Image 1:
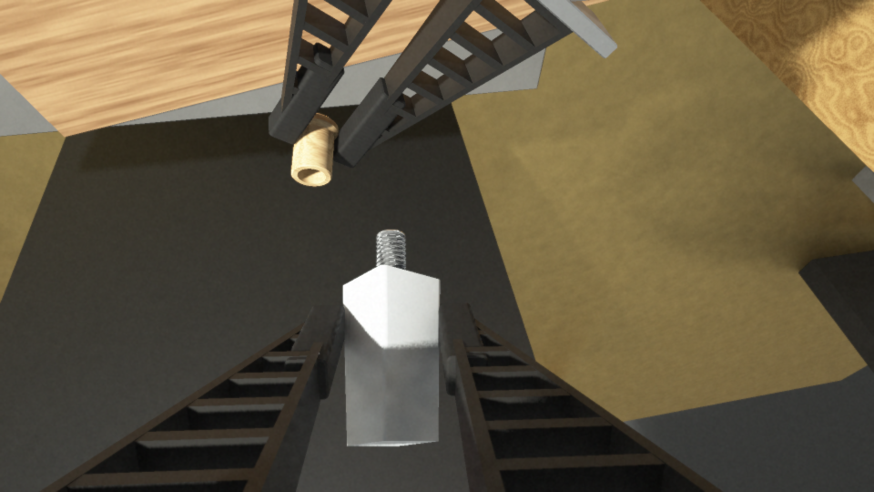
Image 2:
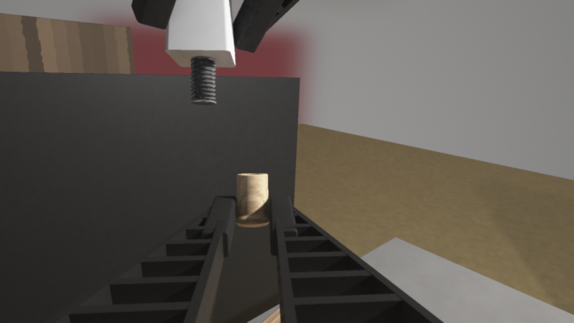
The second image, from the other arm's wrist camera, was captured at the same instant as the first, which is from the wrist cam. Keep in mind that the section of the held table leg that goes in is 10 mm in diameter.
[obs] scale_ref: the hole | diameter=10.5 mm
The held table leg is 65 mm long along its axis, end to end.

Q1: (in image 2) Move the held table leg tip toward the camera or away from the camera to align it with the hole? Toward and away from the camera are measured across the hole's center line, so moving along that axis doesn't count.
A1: Away
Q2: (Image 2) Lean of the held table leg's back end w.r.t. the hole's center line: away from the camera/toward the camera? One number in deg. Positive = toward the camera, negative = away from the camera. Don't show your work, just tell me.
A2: +1
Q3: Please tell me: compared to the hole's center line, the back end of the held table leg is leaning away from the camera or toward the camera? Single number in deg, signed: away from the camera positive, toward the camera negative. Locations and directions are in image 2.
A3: -1
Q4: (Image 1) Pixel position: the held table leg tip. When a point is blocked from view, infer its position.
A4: (391, 235)
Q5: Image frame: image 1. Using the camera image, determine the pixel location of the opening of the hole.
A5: (311, 176)
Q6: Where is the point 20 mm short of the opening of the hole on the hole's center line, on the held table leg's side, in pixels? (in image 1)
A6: (307, 224)
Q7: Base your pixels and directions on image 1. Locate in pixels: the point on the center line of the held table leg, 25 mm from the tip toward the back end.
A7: (391, 306)
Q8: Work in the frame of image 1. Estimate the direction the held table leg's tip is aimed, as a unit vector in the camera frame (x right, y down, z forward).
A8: [-0.04, -0.91, 0.42]
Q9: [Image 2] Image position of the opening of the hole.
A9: (252, 174)
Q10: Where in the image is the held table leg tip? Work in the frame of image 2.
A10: (203, 103)
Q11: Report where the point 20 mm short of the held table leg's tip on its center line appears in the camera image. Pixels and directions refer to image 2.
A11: (203, 52)
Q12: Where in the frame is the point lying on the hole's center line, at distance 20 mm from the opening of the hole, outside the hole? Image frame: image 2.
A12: (252, 132)
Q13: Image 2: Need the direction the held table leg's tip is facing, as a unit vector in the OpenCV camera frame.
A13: [0.01, 1.00, 0.03]
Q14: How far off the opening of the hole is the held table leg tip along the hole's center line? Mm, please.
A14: 29.4 mm
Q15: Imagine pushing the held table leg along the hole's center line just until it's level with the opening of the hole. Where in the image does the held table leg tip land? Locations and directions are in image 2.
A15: (204, 178)
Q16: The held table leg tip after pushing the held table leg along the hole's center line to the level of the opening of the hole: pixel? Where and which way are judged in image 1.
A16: (391, 161)
